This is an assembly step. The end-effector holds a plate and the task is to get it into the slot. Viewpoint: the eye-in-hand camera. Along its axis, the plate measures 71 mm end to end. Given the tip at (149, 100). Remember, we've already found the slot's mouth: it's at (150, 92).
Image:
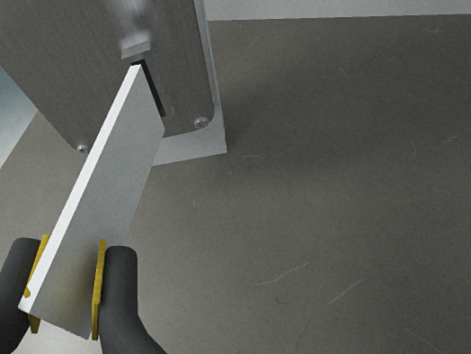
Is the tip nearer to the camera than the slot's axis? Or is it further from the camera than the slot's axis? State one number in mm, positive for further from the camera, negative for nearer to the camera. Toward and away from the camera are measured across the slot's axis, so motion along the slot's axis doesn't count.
-6.0
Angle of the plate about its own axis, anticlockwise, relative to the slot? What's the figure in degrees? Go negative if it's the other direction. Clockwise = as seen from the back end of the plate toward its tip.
+1
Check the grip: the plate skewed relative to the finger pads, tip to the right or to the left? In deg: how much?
right, 16 degrees
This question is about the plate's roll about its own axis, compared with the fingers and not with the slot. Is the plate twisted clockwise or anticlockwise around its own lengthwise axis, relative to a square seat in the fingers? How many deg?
anticlockwise, 25 degrees
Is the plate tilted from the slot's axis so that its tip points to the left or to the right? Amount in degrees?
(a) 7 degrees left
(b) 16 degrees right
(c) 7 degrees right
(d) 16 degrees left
b
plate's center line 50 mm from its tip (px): (90, 244)
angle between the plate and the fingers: 31 degrees
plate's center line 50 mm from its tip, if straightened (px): (147, 257)
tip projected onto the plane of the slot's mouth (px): (149, 78)
